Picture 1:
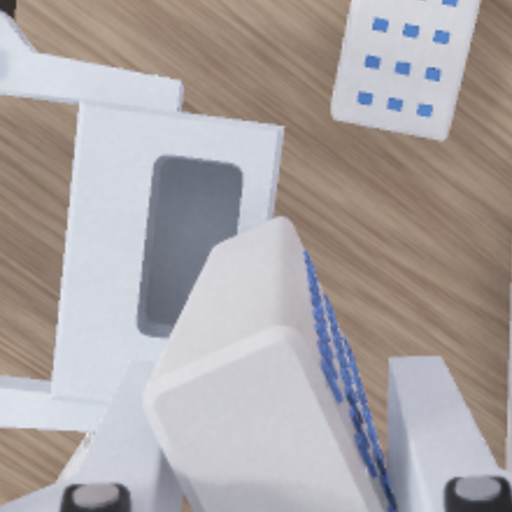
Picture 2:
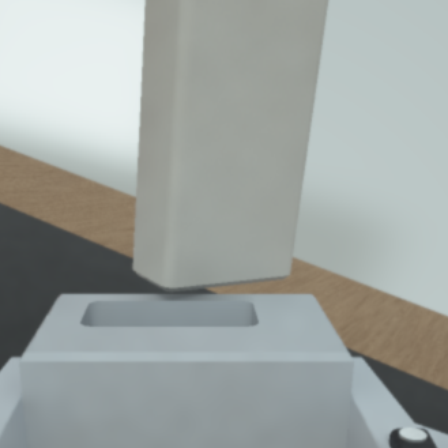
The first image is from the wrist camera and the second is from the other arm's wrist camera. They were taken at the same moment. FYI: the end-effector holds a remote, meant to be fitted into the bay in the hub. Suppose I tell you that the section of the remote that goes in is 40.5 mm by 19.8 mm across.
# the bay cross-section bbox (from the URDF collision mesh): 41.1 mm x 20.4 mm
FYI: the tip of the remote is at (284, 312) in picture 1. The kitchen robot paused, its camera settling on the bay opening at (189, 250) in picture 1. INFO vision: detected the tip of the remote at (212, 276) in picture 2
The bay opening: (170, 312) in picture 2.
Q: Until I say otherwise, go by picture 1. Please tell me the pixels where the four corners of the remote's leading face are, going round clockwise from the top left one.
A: (215, 251), (284, 220), (352, 370), (285, 400)

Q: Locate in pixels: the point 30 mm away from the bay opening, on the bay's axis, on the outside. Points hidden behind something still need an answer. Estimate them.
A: (183, 257)

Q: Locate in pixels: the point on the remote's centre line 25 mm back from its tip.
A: (285, 333)

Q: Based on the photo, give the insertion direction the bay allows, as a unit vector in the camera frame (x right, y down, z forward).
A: [-0.05, -0.15, 0.99]

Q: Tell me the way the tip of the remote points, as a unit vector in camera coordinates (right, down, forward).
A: [-0.02, -0.22, 0.97]

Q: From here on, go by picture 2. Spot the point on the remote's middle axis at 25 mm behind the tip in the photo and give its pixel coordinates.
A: (221, 181)

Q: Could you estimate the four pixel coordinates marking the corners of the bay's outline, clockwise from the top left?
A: (90, 300), (252, 300), (260, 326), (78, 326)

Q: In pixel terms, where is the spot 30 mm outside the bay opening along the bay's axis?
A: (169, 184)

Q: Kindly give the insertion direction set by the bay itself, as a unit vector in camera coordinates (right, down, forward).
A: [0.00, 0.93, 0.38]

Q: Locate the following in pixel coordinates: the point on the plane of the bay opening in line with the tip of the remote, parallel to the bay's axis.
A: (212, 287)

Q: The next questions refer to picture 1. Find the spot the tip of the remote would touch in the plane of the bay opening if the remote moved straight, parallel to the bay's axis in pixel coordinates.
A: (284, 310)

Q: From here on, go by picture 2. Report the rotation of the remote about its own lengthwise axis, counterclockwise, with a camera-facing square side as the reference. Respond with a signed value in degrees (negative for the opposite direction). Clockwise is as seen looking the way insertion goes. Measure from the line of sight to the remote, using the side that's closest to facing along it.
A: 35

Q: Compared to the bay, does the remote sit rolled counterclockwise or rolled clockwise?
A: Counterclockwise

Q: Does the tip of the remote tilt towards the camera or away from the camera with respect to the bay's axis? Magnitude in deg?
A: 1 degree away

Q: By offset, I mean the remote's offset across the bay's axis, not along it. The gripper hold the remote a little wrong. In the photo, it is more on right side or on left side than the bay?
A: Right side

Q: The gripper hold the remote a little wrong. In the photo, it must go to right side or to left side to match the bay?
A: Left side

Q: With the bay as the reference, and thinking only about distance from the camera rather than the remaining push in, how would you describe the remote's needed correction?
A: Closer to the camera

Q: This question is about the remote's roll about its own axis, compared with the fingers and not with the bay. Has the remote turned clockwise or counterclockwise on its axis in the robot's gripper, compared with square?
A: Counterclockwise

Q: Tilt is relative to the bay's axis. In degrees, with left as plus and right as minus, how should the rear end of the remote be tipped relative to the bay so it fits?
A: +4°

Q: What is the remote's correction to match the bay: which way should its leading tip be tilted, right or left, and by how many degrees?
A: Right, 4 degrees

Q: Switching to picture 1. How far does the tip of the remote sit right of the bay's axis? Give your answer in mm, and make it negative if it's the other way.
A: 21.3
